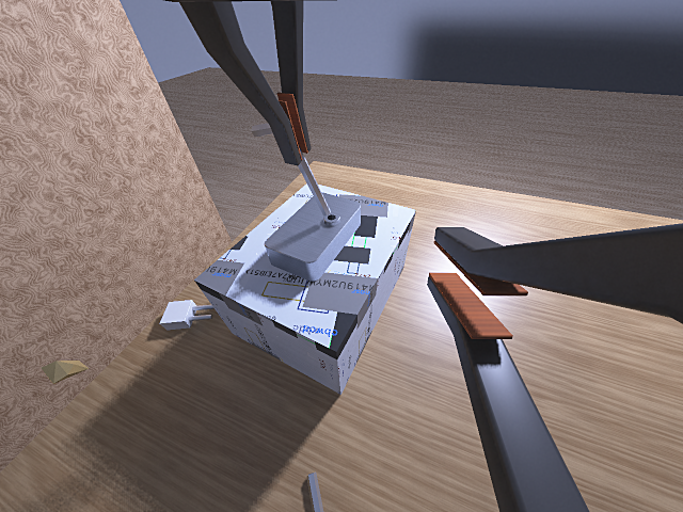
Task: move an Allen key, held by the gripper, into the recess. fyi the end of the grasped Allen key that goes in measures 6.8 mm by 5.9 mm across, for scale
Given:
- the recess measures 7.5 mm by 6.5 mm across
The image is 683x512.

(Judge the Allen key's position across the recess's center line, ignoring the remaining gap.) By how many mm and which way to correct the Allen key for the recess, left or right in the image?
3 mm right
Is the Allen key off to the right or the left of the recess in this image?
The left
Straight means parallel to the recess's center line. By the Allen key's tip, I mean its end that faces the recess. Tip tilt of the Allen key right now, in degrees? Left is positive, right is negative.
-18°
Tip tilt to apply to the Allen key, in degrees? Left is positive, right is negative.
+18°
